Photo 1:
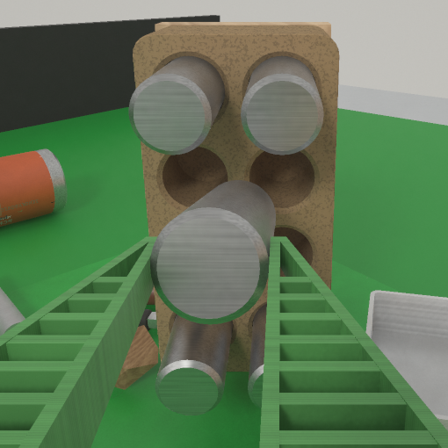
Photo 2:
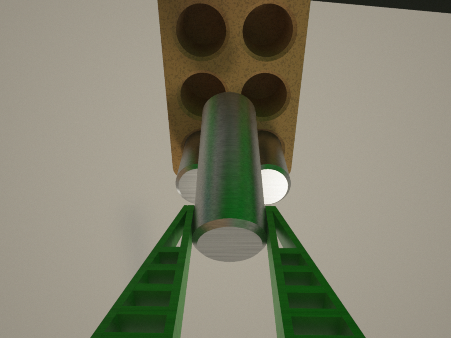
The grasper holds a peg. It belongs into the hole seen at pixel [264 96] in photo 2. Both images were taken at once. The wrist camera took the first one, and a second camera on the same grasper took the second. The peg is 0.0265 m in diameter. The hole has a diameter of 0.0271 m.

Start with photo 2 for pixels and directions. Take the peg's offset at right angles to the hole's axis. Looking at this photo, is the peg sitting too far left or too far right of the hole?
It's sitting too far left.

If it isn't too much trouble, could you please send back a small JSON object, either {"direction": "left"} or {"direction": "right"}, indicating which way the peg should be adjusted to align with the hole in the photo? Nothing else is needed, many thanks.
{"direction": "right"}

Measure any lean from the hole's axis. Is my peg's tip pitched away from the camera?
No.

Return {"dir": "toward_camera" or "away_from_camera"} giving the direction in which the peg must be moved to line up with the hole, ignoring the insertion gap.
{"dir": "away_from_camera"}

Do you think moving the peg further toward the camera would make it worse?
Yes

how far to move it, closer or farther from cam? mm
farther, 5.7 mm
